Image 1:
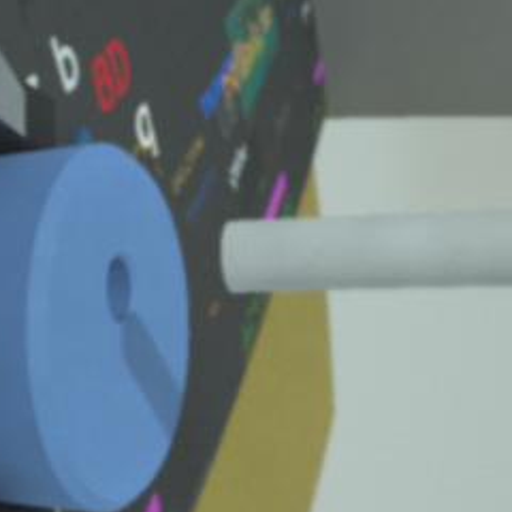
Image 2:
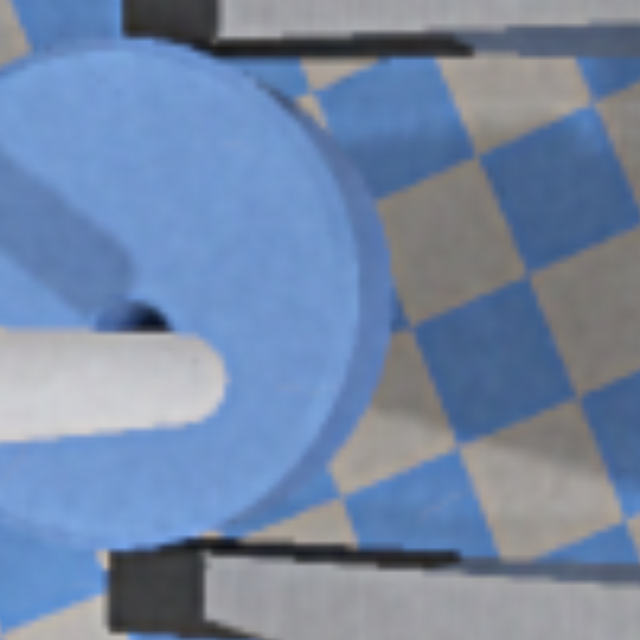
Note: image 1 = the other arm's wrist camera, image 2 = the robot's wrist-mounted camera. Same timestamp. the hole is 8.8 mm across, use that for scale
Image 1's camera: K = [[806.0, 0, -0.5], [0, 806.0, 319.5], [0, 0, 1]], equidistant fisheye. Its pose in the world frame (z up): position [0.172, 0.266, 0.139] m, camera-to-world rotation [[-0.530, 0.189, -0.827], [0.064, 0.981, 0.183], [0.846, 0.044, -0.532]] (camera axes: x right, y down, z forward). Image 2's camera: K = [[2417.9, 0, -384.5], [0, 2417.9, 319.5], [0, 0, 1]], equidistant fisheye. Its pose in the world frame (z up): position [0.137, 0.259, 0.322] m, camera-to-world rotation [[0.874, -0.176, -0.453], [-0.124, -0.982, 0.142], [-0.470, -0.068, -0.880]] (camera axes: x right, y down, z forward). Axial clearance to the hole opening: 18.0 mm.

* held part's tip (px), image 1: (231, 256)
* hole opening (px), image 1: (122, 289)
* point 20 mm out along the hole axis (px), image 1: (270, 285)
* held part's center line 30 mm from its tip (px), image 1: (500, 248)
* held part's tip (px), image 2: (182, 379)
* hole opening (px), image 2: (128, 345)
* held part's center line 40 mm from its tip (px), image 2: (47, 383)
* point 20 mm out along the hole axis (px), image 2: (68, 344)
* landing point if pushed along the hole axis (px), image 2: (229, 377)
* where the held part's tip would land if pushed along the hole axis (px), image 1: (89, 263)
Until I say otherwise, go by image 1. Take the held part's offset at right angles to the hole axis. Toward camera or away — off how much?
9.9 mm toward the camera.
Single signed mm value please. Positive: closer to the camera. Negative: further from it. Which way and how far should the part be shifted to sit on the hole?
-9.9
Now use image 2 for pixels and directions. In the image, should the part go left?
Yes
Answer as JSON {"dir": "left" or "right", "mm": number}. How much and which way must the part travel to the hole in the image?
{"dir": "left", "mm": 10.0}
